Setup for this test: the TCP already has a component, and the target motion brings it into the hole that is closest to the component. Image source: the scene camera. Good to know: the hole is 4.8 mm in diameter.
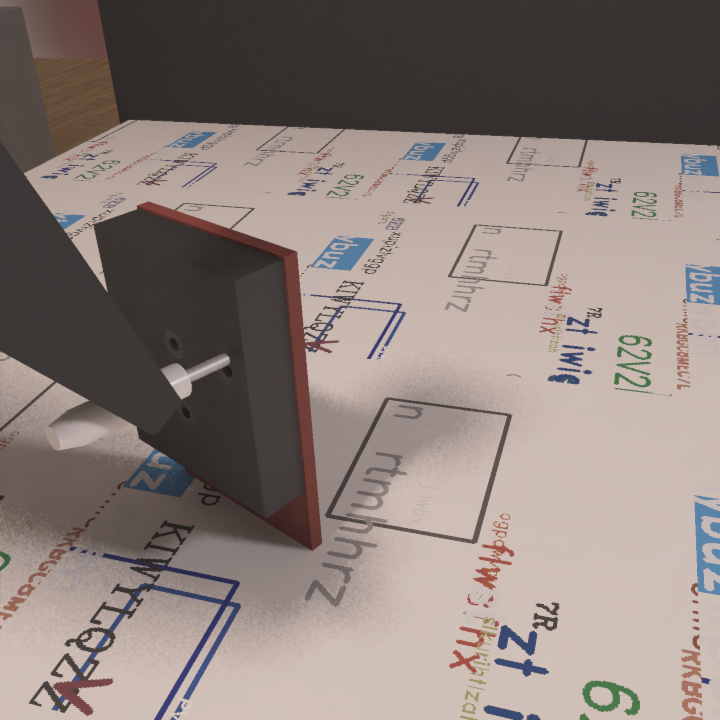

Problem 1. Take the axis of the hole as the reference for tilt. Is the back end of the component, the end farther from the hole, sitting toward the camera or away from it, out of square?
Toward the camera

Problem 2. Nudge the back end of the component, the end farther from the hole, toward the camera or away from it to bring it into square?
Away from it

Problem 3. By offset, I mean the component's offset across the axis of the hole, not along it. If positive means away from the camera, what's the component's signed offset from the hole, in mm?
-6.8 mm

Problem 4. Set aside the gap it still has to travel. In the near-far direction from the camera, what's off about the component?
It's too near the camera.

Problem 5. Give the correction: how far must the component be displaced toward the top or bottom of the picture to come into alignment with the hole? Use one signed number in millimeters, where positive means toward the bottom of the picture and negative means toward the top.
+3.3 mm

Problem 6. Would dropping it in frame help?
Yes

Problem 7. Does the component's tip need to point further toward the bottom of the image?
No

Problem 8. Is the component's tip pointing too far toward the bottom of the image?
Yes
